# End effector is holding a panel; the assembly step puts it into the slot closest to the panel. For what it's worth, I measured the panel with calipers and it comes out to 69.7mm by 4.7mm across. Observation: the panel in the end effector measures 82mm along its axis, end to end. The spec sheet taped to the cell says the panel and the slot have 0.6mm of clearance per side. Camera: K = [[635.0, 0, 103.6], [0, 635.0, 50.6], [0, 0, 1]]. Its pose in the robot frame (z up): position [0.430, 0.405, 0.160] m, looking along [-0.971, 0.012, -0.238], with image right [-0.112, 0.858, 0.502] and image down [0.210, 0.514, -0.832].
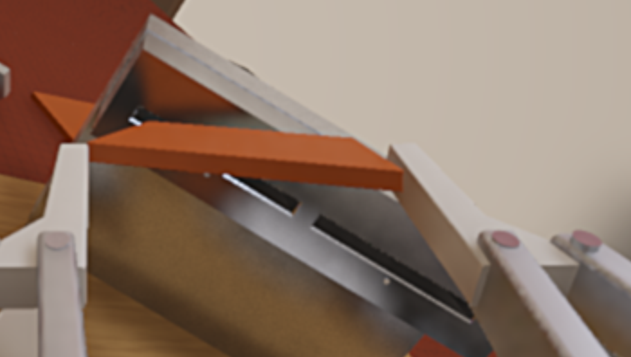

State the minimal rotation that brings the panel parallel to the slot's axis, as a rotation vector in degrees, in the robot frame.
[0, 8, 15]
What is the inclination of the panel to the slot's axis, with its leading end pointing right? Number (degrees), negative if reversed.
+4
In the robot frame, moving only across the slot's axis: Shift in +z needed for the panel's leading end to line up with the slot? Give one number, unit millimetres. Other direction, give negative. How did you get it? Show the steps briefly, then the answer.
Move right ≈ -12.7 mm, along [0.00, 0.71, 0.70]
Move away from the camera ≈ 12.5 mm, along [0.00, 0.70, -0.71]
z: -12.7 × 0.7 + 12.5 × -0.71 = -17.8 mm
=> -17.8
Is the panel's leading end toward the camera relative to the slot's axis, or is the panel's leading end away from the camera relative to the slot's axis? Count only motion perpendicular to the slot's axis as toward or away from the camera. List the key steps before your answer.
Leading end at (246, 135), slot at (216, 161)
Gap along the axis ≈ 13.6 mm
Pushed straight in, it lands at (242, 123)
Its miss has a component of 31.7 px toward the camera
Scale that way ≈ 2.54 px/mm
Offset = 31.7 / 2.54 = 12.5 mm
=> toward
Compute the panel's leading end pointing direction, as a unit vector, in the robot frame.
[-0.96, 0.25, -0.14]
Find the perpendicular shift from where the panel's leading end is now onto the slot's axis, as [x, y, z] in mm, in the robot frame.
[0.0, -0.3, -17.8]
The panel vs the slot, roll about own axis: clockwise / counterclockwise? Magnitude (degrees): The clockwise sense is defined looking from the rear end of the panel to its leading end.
counterclockwise, 30°
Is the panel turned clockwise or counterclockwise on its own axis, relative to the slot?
counterclockwise
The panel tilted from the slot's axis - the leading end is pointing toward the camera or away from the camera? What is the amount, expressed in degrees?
away, 16°
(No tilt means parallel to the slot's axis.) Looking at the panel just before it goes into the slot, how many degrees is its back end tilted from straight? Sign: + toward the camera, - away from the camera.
+16°
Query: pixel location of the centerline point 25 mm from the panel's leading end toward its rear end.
(244, 142)
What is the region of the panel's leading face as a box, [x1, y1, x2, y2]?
[148, 121, 353, 151]
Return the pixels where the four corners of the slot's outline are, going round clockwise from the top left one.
(139, 106), (300, 203), (291, 214), (131, 119)
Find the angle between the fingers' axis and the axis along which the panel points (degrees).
31°
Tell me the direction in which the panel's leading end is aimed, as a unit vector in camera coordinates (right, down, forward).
[0.25, 0.05, 0.97]
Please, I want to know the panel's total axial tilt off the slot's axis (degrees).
17°
